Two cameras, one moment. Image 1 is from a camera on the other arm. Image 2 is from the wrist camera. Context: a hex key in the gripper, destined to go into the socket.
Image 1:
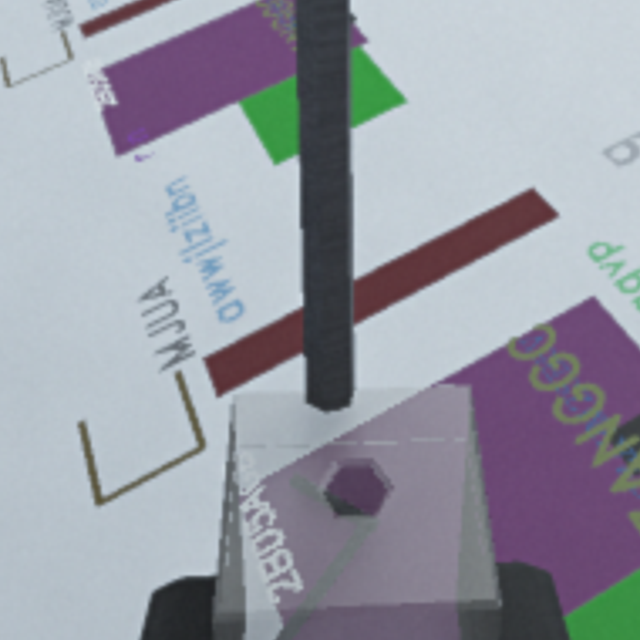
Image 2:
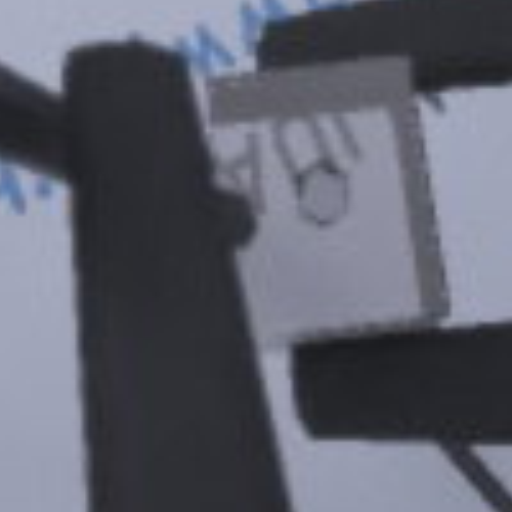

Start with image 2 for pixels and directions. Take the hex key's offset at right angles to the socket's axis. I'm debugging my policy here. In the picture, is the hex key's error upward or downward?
Downward

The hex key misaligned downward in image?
Yes

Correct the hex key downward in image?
No

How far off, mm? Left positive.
7.3 mm

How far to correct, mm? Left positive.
-7.3 mm

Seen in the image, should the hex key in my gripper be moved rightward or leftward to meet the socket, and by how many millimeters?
Rightward, 7.3 mm

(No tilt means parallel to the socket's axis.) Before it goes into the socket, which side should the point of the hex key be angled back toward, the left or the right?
It should be angled back toward the left.

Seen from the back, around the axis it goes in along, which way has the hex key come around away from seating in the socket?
Counterclockwise

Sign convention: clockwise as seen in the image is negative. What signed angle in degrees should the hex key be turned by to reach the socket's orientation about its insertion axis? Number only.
-19.9
